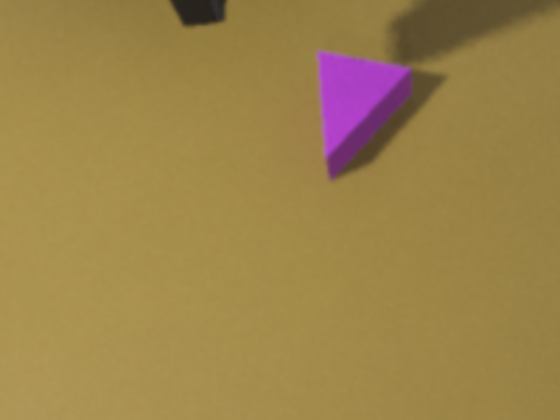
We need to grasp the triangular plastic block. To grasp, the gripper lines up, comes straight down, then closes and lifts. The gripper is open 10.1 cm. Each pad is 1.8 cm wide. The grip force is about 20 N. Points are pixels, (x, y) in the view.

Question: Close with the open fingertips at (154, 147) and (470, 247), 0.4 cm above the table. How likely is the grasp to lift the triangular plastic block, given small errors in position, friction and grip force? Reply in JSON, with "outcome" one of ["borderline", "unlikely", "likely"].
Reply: {"outcome": "borderline"}
